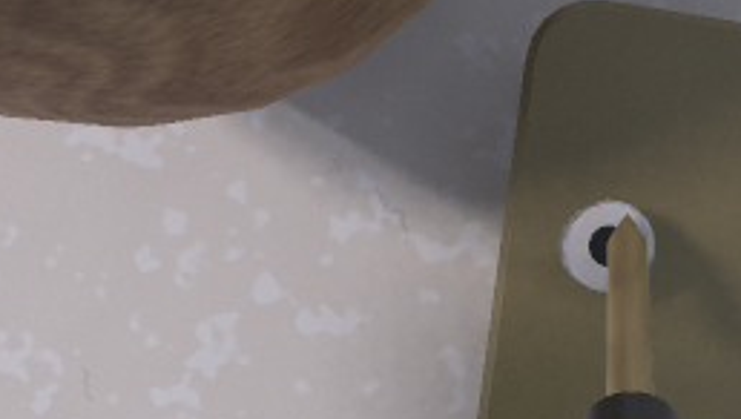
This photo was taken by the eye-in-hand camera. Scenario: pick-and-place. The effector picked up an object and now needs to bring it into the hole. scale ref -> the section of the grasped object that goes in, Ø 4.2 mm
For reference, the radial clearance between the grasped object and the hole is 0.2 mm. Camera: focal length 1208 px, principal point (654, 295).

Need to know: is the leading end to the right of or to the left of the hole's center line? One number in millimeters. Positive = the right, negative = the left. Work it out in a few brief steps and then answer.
Leading end at (627, 216), hole at (609, 246)
Gap along the axis ≈ 2.2 mm
Pushed straight in, it lands at (625, 217)
Its miss has a component of 15.6 px to the right
Scale that way ≈ 9.02 px/mm
Offset = 15.6 / 9.02 = 1.7 mm
Answer: 1.7
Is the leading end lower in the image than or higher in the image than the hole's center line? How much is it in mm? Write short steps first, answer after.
Leading end at (627, 216), hole at (609, 246)
Gap along the axis ≈ 2.2 mm
Pushed straight in, it lands at (625, 217)
Its miss has a component of 29.1 px toward the top of the picture
Scale that way ≈ 9.06 px/mm
Offset = 29.1 / 9.06 = 3.2 mm
Answer: 3.2 mm higher
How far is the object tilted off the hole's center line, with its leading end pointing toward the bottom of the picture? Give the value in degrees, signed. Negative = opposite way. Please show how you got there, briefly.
Leading end at (627, 216)
30 mm back along its center line: (630, 381)
If it were straight, that would be at (660, 208)
The difference has a component of 175.4 px toward the bottom of the picture
At about 11.62 px/mm, that's 175.4 / 11.62 = 15.1 mm
Its rear end leans asin(15.1 / 30) = 30° that way, so its leading end points toward the top of the picture
Answer: -30
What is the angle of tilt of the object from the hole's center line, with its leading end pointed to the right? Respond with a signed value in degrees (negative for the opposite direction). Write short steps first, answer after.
Leading end at (627, 216)
30 mm back along its center line: (630, 381)
If it were straight, that would be at (660, 208)
The difference has a component of 25.1 px to the left
At about 11.57 px/mm, that's 25.1 / 11.57 = 2.2 mm
Its rear end leans asin(2.2 / 30) = 4° that way, so its leading end points to the right
Answer: 4
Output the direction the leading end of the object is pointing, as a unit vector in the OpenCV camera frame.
[-0.03, -0.54, 0.84]
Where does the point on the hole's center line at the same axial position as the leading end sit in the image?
(611, 246)
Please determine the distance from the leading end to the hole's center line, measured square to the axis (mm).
3.6
